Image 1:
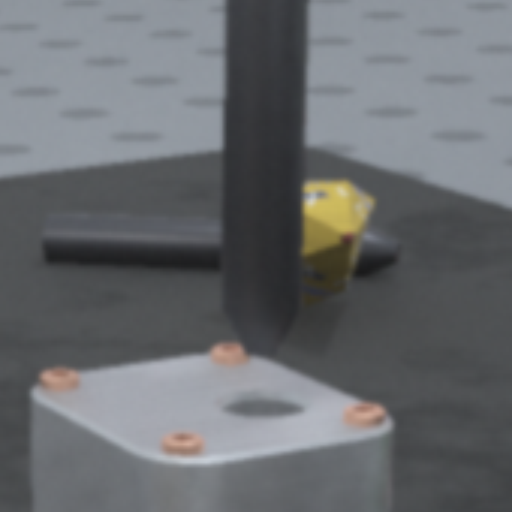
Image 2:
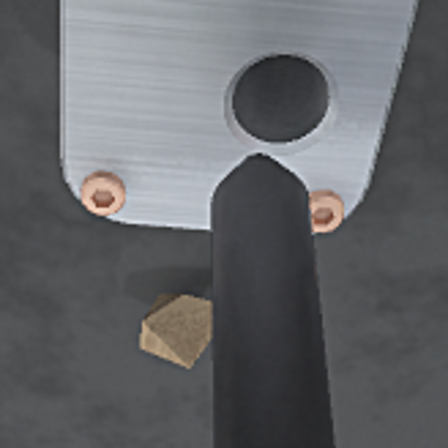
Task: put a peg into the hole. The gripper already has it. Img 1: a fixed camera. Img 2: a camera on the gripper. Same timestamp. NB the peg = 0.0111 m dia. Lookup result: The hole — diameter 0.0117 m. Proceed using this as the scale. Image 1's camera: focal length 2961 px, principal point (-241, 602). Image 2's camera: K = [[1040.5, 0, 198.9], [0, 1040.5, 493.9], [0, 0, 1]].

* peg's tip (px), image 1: (260, 353)
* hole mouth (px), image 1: (263, 403)
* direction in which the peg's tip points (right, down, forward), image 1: [0.04, 0.94, 0.34]
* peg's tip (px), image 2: (258, 170)
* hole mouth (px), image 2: (281, 105)
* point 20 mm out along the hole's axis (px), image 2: (290, 211)
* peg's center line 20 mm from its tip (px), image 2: (264, 285)
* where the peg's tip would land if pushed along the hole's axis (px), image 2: (255, 127)
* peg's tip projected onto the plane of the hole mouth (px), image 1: (259, 411)
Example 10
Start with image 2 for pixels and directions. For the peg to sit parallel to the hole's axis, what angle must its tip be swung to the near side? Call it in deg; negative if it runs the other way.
0.0
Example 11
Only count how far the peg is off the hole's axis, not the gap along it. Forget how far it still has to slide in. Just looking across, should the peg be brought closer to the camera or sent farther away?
closer
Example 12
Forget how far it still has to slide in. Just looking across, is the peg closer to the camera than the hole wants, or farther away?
farther away
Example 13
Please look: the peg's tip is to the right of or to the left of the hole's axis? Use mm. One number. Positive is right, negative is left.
-3.2
